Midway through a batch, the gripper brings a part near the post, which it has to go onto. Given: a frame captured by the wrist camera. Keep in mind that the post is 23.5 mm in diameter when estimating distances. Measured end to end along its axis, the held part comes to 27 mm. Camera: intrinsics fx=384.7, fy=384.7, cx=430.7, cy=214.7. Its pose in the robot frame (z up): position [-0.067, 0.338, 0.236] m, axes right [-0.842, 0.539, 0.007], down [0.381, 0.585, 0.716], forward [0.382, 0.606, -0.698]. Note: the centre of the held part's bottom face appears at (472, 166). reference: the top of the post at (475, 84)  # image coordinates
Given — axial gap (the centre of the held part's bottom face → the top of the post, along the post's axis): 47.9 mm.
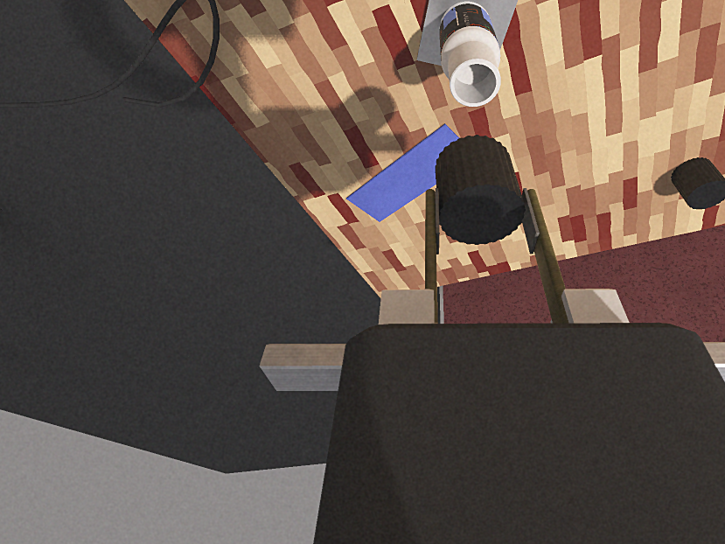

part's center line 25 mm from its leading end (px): (480, 212)
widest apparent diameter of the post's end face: 50 px
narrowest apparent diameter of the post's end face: 45 px
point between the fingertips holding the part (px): (479, 198)
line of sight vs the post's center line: 27.7°
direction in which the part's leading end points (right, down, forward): [-0.04, -0.71, 0.70]
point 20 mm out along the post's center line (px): (479, 107)
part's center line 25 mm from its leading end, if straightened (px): (478, 212)
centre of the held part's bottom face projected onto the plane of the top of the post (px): (464, 103)
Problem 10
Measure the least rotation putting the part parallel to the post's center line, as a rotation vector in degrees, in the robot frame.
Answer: [1, 2, 0]
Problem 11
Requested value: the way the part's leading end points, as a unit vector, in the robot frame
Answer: [0.03, -0.01, -1.00]
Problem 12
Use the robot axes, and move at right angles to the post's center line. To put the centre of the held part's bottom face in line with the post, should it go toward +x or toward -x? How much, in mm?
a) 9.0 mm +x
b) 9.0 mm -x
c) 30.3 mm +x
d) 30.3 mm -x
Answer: b
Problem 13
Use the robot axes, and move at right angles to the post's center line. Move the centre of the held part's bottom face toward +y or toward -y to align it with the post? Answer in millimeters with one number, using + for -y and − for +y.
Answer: 5.9
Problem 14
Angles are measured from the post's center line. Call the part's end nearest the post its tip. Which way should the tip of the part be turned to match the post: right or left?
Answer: Right
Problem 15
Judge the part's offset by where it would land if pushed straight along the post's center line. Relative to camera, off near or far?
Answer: Far
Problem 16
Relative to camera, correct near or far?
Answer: Near
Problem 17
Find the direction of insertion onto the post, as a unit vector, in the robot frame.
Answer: [0.00, 0.00, -1.00]
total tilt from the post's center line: 1.8°
